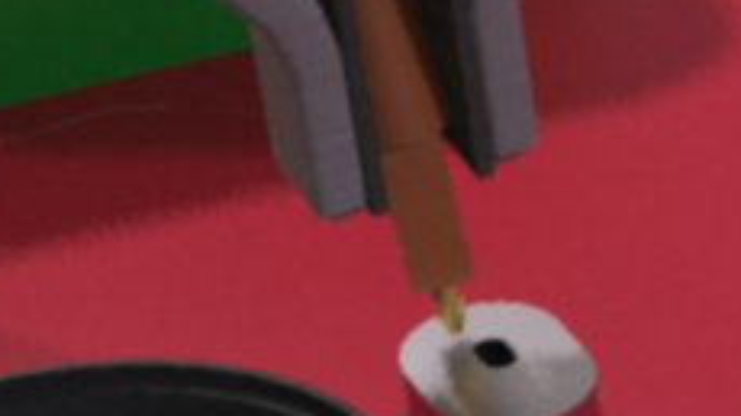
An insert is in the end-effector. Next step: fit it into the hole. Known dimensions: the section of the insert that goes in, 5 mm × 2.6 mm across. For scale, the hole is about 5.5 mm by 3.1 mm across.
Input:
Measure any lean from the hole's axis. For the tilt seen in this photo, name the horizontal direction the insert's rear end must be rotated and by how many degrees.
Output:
Right, 5.2°

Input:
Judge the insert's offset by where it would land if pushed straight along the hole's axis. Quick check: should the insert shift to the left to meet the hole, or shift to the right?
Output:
It should shift to the right.

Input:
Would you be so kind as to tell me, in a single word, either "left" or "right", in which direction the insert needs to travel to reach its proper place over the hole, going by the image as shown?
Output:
right

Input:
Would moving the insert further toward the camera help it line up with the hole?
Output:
Yes

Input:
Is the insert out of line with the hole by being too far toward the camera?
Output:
No

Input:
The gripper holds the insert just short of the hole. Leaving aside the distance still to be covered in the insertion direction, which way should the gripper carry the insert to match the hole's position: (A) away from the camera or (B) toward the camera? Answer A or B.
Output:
B

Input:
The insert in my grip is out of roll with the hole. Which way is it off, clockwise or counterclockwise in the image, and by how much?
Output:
Clockwise, by 14.2°.

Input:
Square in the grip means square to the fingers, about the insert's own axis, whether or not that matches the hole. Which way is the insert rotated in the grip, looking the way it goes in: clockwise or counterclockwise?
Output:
clockwise

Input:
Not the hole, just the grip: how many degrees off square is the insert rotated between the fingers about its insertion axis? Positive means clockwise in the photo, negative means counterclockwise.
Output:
14.1°

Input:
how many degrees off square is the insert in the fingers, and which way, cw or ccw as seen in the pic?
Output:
14.1° cw

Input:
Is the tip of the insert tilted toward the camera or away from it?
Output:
toward
